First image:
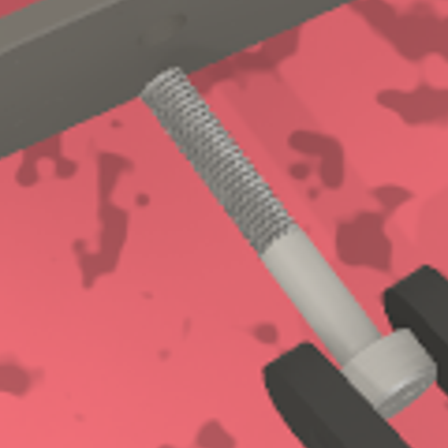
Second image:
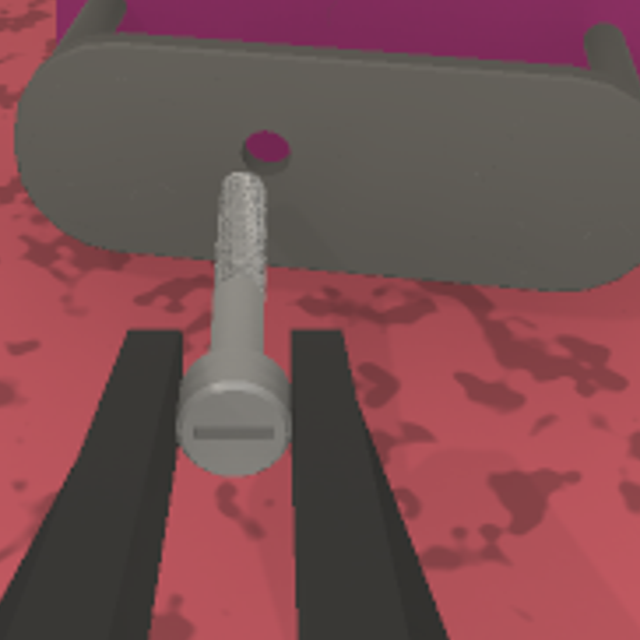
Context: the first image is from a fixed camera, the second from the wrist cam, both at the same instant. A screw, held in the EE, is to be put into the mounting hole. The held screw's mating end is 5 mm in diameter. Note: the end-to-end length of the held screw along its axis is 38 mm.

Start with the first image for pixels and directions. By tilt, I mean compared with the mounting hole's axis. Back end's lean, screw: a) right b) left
a

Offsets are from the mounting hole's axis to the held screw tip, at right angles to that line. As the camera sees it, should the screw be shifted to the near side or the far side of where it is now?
the near side

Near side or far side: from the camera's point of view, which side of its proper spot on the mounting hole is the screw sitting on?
Far side

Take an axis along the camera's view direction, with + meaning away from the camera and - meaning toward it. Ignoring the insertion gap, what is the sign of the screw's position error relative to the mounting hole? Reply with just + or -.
+

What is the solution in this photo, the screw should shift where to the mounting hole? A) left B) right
B

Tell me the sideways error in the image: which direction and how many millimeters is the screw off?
Left, 3 mm

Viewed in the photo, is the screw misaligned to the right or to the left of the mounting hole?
Left
